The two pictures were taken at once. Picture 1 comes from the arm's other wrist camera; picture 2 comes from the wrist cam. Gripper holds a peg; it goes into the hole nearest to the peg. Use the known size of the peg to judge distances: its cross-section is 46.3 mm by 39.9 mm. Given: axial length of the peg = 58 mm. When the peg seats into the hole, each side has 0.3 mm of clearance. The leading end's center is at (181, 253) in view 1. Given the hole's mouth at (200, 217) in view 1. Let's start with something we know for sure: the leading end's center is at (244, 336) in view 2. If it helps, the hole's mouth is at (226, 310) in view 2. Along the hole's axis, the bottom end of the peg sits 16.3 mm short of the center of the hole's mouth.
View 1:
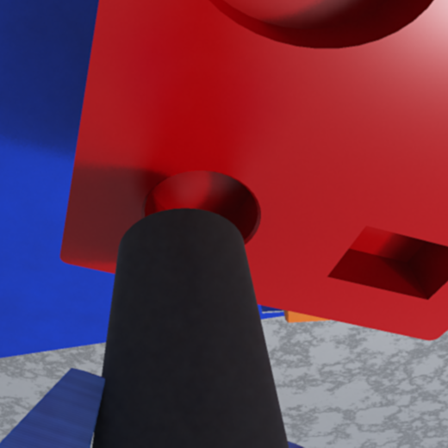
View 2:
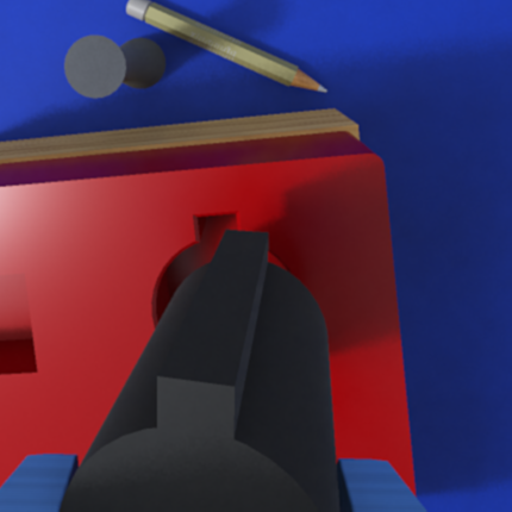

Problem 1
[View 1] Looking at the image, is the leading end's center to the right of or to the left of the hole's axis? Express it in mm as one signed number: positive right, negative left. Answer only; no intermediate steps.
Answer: -5.8
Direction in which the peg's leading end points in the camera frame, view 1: [-0.06, -0.56, 0.83]
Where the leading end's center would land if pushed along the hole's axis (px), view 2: (246, 303)
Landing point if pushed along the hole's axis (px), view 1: (184, 217)
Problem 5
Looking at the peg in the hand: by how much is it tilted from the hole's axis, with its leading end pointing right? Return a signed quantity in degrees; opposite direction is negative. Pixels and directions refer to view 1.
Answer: -5
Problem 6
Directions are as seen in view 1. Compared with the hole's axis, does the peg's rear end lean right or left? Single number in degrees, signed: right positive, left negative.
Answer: 5
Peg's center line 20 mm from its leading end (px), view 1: (184, 313)
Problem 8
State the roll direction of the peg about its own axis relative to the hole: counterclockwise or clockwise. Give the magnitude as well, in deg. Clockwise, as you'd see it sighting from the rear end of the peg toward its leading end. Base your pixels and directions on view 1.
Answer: 7° clockwise
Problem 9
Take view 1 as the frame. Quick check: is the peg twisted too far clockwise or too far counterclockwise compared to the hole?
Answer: clockwise
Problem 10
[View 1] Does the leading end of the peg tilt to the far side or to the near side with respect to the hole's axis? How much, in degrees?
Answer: 2° to the near side
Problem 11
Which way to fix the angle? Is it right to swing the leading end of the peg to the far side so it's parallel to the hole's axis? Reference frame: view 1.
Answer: Yes
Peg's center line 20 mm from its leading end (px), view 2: (233, 389)
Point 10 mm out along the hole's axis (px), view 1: (200, 239)
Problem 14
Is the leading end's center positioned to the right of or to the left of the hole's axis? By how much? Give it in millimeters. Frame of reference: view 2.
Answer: 5.3 mm right
